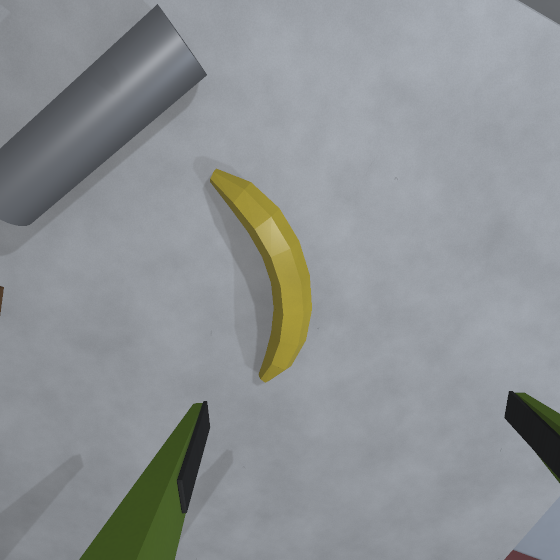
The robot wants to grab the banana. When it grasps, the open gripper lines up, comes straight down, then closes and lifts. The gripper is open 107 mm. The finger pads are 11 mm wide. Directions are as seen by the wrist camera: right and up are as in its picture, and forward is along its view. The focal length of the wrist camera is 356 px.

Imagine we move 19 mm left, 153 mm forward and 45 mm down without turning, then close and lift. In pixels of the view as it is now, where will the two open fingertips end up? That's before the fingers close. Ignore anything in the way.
(223, 398) and (358, 393)

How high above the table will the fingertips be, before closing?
16 mm

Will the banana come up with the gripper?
No.

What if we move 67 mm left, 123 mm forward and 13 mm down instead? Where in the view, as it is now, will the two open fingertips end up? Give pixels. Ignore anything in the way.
(148, 367) and (299, 361)

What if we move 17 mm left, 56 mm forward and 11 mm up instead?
(197, 352) and (403, 345)

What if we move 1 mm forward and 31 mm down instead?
(209, 496) and (504, 487)

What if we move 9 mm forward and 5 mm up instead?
(213, 392) and (491, 382)

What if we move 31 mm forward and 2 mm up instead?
(222, 384) and (462, 376)
